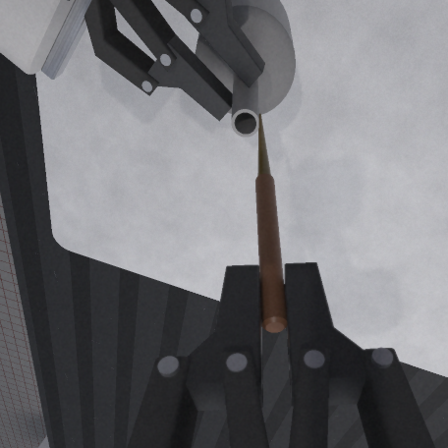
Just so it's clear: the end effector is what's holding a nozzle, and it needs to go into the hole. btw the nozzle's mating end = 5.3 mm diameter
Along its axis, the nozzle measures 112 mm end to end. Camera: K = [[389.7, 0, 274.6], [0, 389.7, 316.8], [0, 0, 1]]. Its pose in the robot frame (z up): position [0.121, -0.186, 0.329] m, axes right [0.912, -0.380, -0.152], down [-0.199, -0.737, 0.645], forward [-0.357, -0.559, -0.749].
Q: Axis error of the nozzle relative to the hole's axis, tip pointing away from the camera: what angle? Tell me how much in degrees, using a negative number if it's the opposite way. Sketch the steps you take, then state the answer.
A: Tip at [260, 114]
50 mm back along its center line: [265, 185]
If it were straight, that would be at [262, 184]
The difference has a component of 1.1 px away from the camera
At about 2.42 px/mm, that's 1.1 / 2.42 = 0.5 mm
Its back end leans asin(0.5 / 50) = 1° that way, so its tip points towards the camera
So: -1

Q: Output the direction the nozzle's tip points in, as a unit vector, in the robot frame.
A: [-0.10, 0.29, -0.95]

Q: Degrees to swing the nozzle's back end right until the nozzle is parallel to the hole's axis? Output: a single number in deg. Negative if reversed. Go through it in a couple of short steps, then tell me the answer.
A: Tip at [260, 114]
50 mm back along its center line: [265, 185]
If it were straight, that would be at [262, 184]
The difference has a component of 2.3 px right
At about 2.8 px/mm, that's 2.3 / 2.8 = 0.8 mm
Its back end leans asin(0.8 / 50) = 1° that way, so its tip points left
So: -1

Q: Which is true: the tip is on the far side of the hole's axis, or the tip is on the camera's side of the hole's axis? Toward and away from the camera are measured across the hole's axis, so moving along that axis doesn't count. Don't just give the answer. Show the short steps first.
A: Tip at [260, 114], hole at [245, 123]
Gap along the axis ≈ 0.2 mm
Pushed straight in, it lands at [260, 114]
Its miss has a component of 9.2 px towards the camera
Scale that way ≈ 2.29 px/mm
Offset = 9.2 / 2.29 = 4.0 mm
So: Camera's side
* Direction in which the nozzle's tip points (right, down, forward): [-0.06, -0.81, 0.58]
